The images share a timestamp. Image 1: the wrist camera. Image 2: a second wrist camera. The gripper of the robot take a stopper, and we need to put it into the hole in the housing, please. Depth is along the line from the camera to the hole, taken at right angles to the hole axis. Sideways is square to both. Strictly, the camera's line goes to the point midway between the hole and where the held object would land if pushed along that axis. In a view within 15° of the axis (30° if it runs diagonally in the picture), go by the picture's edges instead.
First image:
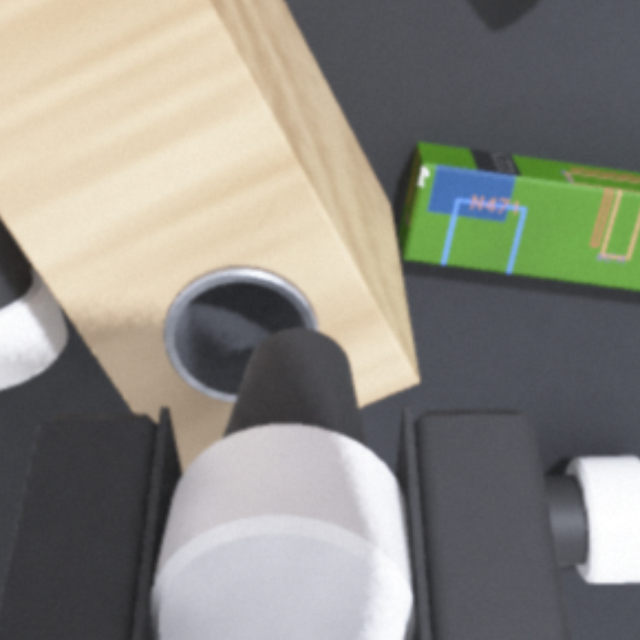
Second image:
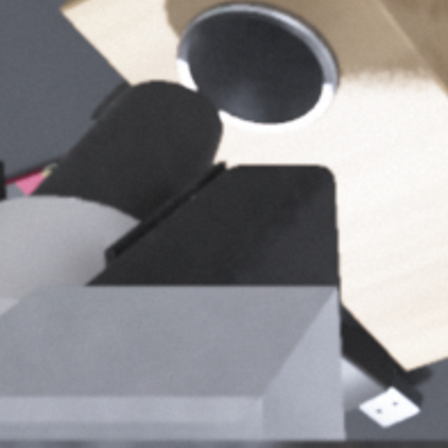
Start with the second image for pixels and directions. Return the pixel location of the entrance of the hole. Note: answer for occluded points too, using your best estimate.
(256,73)

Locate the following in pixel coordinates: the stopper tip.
(170,121)

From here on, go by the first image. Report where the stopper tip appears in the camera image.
(299,372)

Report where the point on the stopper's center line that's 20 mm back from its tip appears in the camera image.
(291,486)

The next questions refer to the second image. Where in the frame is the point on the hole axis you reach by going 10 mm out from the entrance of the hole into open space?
(227,124)

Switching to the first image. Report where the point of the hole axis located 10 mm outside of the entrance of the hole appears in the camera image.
(235,386)

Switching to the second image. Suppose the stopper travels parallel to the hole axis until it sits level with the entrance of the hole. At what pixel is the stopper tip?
(197,78)

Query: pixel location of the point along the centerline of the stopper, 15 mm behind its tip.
(117,210)

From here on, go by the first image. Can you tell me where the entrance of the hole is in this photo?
(241,340)

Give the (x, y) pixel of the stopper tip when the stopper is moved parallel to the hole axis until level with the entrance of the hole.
(300,334)

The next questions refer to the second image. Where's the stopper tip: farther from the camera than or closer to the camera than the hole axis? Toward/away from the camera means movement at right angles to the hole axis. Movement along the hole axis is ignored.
farther

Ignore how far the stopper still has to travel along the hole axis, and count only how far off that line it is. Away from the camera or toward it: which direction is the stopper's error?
Away from the camera.

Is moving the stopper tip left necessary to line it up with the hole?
no

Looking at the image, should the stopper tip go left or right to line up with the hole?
right

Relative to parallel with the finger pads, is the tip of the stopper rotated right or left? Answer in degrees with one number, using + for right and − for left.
-1.7

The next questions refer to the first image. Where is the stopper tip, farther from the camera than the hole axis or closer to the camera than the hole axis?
closer
